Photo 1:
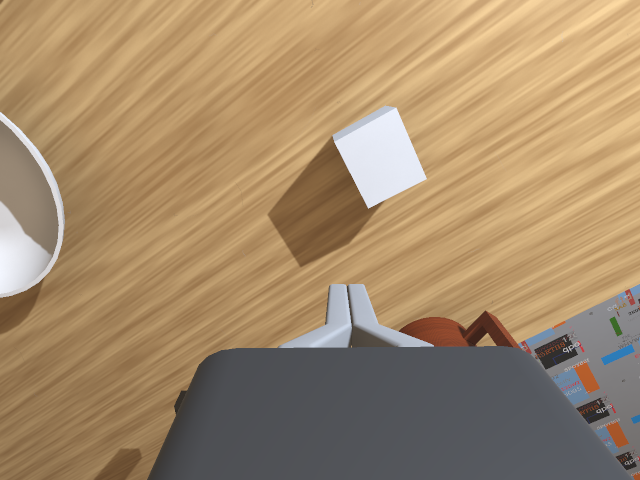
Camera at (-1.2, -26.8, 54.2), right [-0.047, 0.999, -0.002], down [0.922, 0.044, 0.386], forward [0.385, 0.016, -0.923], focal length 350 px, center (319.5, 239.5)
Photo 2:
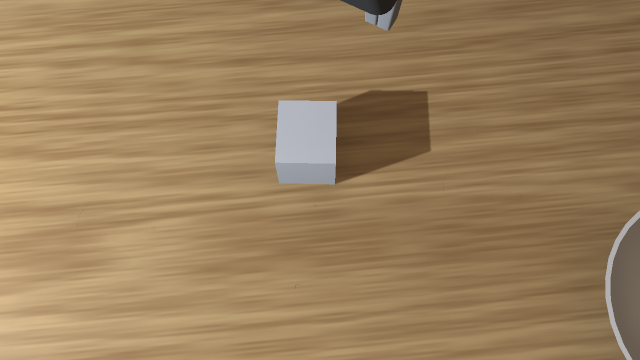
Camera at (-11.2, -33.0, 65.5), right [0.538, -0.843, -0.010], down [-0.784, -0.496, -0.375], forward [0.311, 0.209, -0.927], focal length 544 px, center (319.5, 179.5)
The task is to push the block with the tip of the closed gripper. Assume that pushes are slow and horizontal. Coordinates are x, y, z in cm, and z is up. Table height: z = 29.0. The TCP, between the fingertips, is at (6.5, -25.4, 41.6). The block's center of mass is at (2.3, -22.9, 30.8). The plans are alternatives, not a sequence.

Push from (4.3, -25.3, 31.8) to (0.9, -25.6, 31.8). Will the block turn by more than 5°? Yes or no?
Yes

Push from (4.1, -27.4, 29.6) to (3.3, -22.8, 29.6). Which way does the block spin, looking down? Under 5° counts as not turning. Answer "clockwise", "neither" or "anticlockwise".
anticlockwise

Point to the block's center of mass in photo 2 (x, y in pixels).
(307, 143)

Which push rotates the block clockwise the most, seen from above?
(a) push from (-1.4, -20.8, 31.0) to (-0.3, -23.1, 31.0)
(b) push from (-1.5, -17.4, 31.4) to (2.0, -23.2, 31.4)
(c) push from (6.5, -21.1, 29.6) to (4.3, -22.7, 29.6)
(c)

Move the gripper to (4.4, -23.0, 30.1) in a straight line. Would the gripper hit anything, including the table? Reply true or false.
true

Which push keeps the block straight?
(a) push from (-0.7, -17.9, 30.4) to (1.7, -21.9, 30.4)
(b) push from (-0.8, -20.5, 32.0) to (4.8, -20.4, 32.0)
(a)
